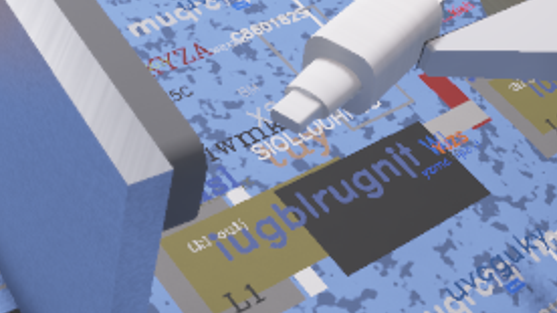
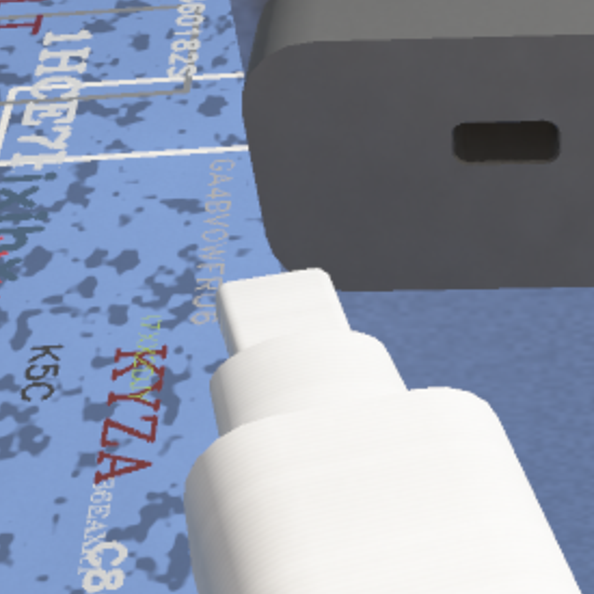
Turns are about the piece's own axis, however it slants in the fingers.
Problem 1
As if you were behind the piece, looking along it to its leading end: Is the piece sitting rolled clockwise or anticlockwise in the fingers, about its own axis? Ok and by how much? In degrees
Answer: 6° clockwise

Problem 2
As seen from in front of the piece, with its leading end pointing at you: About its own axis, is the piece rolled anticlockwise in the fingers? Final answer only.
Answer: yes

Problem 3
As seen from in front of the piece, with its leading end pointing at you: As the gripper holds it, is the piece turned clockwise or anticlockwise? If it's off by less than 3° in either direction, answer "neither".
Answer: anticlockwise

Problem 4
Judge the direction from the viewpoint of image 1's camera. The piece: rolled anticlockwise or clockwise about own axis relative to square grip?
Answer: anticlockwise
